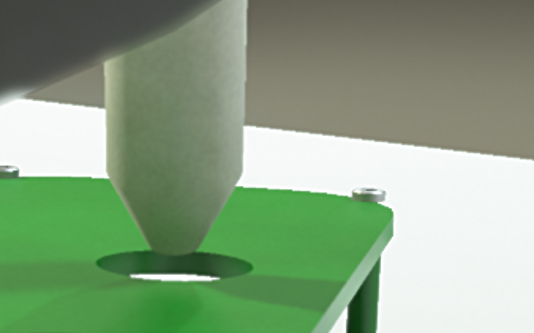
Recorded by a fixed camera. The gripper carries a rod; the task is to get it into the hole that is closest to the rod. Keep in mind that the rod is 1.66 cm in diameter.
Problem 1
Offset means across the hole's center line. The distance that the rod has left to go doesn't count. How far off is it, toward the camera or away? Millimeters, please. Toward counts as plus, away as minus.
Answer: +4.6 mm

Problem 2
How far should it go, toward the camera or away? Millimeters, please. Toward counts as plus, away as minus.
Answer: -4.6 mm

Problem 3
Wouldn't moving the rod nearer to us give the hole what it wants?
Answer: No

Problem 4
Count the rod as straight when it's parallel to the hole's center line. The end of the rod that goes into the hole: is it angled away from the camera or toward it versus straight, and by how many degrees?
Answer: Away from the camera, 15°

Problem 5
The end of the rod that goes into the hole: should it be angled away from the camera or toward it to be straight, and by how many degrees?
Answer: Toward the camera, 15°

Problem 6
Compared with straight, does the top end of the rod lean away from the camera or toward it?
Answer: toward
